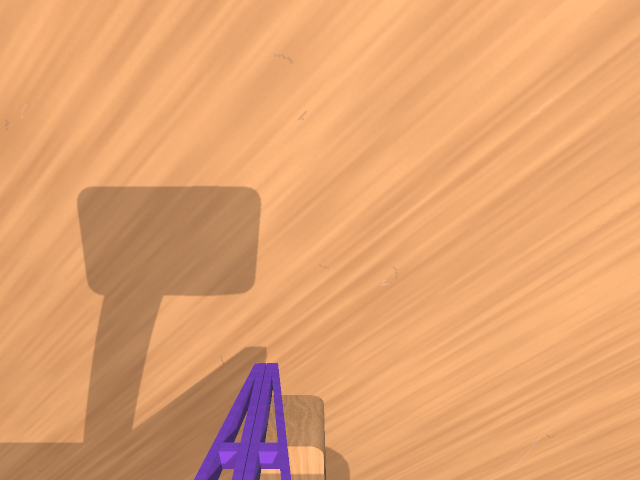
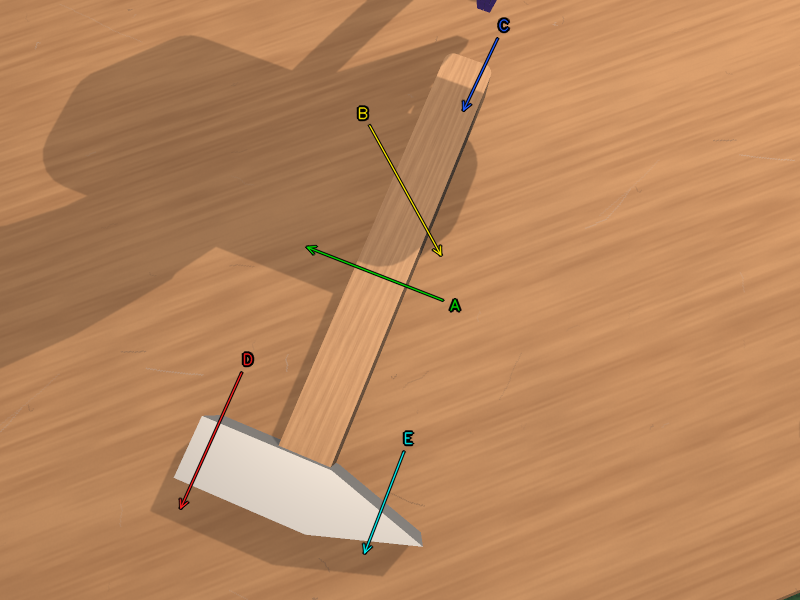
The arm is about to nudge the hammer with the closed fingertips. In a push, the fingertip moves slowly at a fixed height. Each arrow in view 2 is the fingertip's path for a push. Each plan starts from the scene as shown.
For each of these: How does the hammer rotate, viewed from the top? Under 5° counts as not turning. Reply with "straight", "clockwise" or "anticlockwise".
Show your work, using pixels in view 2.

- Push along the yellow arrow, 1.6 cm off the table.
Center of mass: (299, 453)
Path: (369, 125) to (440, 254)
Looking along the push, its line passes 9.2 cm left of the center of mass.
Pushing on the left turns it clockwise.
Answer: clockwise

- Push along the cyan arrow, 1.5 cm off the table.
Center of mass: (299, 453)
Path: (403, 451) to (364, 552)
Looking along the push, its line passes 4.0 cm left of the center of mass.
Pushing on the left turns it clockwise.
Answer: clockwise
